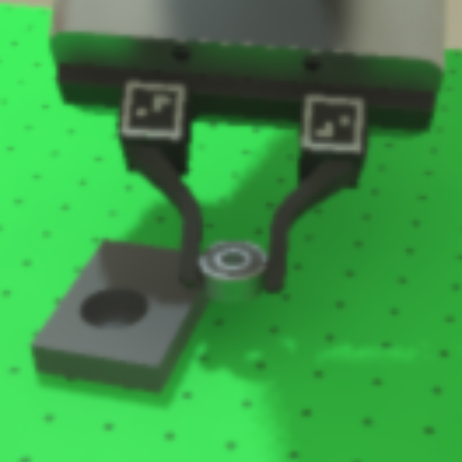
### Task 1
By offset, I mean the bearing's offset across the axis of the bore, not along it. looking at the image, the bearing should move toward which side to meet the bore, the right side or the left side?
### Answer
the left side
